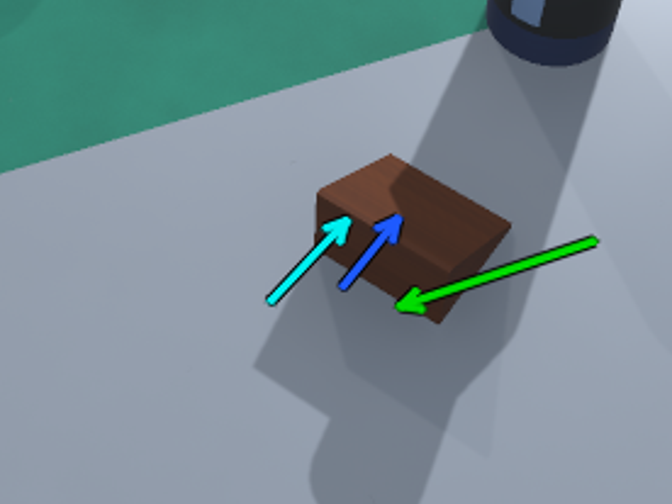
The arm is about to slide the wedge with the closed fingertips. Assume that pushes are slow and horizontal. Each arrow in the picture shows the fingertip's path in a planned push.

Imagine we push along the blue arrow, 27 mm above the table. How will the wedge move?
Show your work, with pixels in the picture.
The push goes from (343, 286) to (397, 219).
In the picture, it goes mostly up.
The center of mass is at (405, 232). Projected to the push's height, it's at (409, 203).
The push's line passes through the center of mass.
Pushing up, through the center of mass, slides it with almost no turn.
Answer: It slides along with almost no turn.
